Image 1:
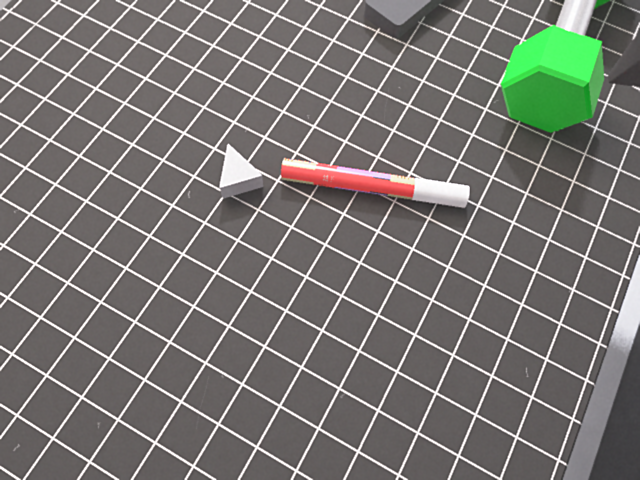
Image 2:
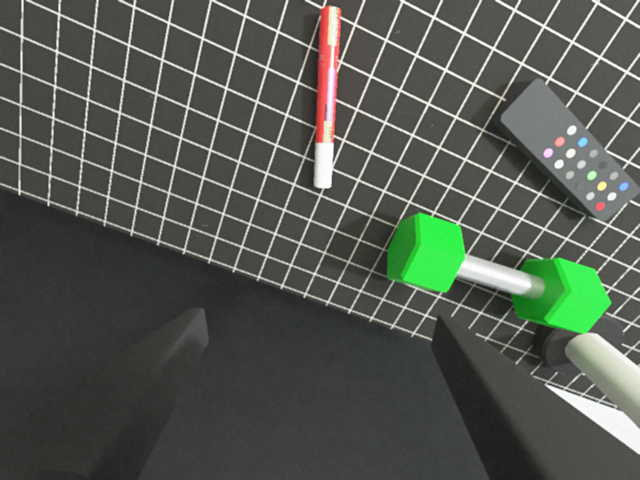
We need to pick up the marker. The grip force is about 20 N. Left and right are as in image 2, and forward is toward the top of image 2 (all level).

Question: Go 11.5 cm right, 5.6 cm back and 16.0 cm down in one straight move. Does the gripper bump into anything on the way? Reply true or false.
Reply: true
